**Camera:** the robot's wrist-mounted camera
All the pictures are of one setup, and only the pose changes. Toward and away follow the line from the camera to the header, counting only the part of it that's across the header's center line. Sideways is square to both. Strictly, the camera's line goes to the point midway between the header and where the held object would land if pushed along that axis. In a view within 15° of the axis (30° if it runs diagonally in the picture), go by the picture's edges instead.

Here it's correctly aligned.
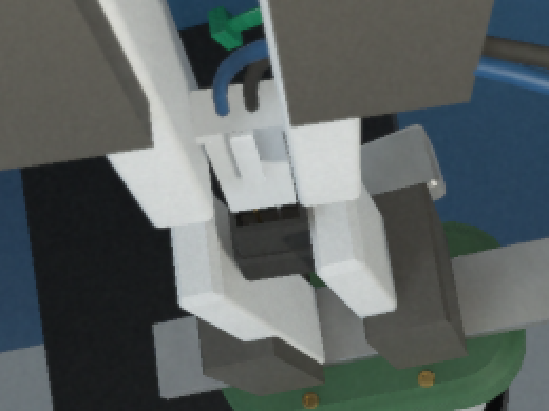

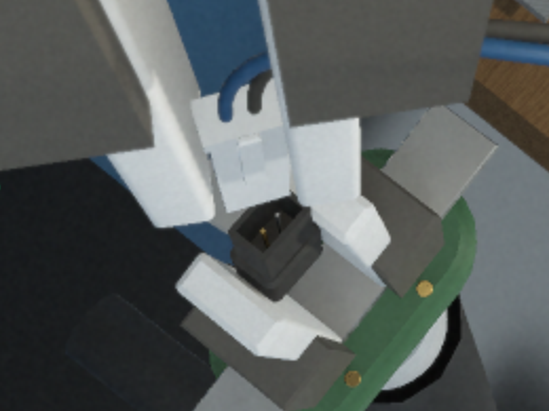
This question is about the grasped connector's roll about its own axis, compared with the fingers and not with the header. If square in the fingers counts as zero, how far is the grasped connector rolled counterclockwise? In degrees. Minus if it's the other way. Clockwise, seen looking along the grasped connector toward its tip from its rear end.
+9.6

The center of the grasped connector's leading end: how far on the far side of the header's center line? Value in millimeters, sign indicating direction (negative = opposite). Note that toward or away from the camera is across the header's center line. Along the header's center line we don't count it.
+1.8

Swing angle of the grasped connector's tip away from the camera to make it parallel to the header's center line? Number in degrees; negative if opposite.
-2.6
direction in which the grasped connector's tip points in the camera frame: [-0.05, 0.15, 0.99]

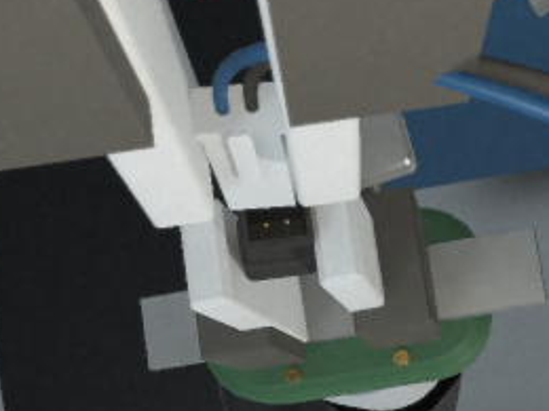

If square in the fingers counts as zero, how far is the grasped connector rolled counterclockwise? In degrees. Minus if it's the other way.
-4.1

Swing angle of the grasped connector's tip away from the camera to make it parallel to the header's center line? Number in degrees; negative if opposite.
+5.9
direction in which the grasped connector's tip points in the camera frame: [0.02, 0.19, 0.98]

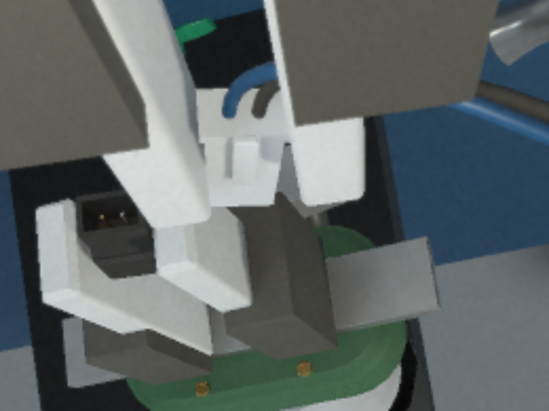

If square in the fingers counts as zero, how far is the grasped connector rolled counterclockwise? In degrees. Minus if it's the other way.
-2.9

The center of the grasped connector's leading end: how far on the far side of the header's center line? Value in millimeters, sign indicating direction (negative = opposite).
-22.0

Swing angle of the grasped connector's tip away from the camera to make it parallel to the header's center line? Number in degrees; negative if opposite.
-7.0
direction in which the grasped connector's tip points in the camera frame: [-0.16, 0.16, 0.97]

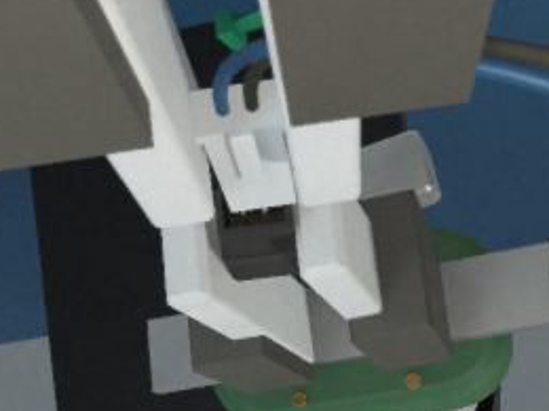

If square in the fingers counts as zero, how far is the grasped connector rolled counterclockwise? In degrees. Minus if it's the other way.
0.0

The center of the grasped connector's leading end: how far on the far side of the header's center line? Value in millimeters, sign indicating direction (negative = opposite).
-2.2

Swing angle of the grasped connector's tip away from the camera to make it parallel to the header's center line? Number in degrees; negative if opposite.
0.0
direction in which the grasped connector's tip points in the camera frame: [0.02, 0.19, 0.98]
